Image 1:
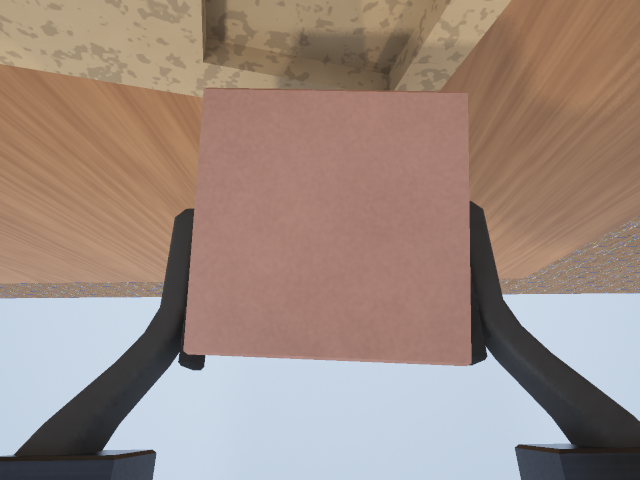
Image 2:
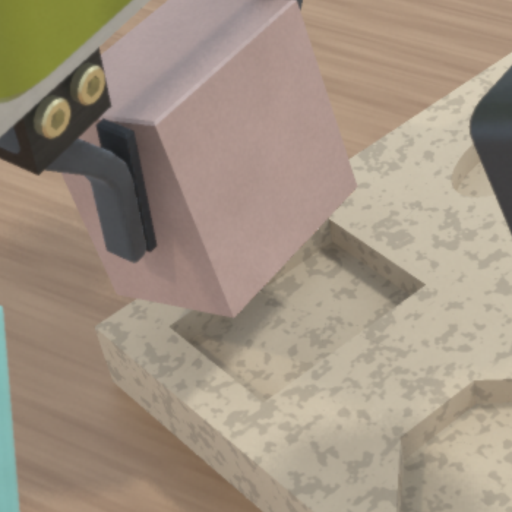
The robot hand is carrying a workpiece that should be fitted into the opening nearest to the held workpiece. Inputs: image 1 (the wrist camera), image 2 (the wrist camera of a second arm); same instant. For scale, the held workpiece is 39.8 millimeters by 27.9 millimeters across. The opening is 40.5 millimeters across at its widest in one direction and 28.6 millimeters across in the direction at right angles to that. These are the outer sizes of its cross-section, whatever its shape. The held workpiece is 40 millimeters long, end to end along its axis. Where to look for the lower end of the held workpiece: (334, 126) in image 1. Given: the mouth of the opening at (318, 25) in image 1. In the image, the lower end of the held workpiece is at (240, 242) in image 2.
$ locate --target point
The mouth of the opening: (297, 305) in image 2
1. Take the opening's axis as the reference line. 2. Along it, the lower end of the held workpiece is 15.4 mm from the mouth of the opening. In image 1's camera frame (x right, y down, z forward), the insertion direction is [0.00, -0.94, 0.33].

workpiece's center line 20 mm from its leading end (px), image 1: (330, 232)
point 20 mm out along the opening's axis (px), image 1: (318, 119)
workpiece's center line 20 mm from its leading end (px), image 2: (204, 151)
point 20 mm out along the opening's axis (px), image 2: (282, 227)
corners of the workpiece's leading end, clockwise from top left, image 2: (121, 295), (245, 175), (354, 190), (234, 317)
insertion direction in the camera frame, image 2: [0.09, 0.70, 0.71]
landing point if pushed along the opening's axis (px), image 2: (253, 300)
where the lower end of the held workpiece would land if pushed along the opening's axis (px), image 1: (333, 61)

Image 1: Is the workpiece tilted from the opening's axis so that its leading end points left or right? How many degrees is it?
2° right

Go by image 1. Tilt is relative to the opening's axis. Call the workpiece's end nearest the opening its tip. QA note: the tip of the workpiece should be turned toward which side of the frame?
Left

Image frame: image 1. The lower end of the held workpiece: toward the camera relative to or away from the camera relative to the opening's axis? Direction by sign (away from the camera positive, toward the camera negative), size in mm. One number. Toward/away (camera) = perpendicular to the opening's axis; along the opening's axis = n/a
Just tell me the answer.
8.4

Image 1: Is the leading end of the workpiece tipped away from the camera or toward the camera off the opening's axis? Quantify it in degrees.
12° toward

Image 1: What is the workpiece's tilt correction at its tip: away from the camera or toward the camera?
The tip needs 12° away from the camera.

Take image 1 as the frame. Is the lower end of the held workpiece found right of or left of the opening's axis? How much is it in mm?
2.7 mm right

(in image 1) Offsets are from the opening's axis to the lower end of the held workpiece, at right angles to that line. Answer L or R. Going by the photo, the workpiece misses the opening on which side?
R

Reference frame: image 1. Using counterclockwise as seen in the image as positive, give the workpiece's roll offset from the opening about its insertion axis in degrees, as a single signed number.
16

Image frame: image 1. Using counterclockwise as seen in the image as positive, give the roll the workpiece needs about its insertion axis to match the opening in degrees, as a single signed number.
-16

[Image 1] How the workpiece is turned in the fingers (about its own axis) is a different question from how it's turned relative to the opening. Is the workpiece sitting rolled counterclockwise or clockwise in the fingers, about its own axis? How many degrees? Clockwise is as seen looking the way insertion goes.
1° counterclockwise

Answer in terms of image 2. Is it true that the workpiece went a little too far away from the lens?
Yes

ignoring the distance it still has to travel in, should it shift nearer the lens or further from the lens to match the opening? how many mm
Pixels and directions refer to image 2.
nearer the lens, 3.8 mm
